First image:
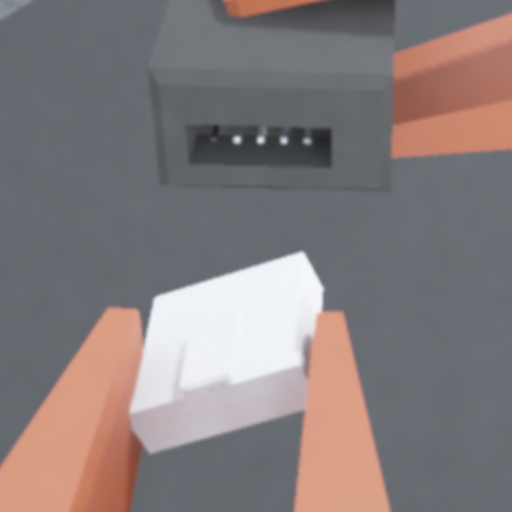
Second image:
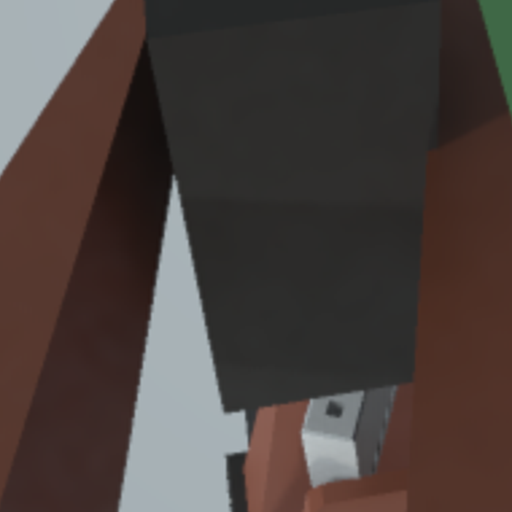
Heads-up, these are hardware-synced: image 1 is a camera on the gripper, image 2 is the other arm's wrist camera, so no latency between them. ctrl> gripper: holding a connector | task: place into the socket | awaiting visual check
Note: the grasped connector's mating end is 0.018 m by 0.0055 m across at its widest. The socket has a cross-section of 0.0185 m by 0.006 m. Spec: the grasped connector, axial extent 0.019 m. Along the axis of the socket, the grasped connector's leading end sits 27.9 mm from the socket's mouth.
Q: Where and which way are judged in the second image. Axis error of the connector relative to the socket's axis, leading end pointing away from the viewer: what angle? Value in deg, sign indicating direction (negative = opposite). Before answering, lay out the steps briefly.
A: Leading end at (349, 354)
10 mm back along its center line: (355, 394)
If it were straight, that would be at (352, 394)
The difference has a component of 0.4 px toward the viewer
At about 8.75 px/mm, that's 0.4 / 8.75 = 0.0 mm
Its rear end leans asin(0.0 / 10) = 0° that way
Answer: 0

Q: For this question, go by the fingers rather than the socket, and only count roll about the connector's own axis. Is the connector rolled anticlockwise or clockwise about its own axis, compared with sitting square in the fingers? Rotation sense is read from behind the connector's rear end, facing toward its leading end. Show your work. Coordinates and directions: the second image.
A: Across its leading end, its midline runs from (323, 349) to (375, 359)
Square in the fingers, that would run from (323, 359) to (376, 349)
So it's rolled about 22° anticlockwise
Answer: anticlockwise

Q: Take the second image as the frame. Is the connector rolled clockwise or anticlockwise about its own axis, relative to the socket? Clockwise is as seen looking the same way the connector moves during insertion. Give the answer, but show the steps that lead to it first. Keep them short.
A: Across its leading end, its midline runs from (323, 349) to (375, 359)
Matched to the socket, that would run from (323, 359) to (376, 349)
So it's rolled about 22° anticlockwise
Answer: anticlockwise
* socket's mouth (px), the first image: (259, 146)
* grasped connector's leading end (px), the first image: (239, 291)
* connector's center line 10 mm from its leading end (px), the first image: (230, 351)
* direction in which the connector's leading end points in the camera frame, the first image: [-0.04, -0.63, 0.78]
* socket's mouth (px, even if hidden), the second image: (319, 225)
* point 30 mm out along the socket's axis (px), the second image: (331, 366)
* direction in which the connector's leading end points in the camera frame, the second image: [0.03, -0.62, -0.78]
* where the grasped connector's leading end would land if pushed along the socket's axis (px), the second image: (341, 222)
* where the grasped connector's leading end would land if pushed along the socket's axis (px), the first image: (260, 159)
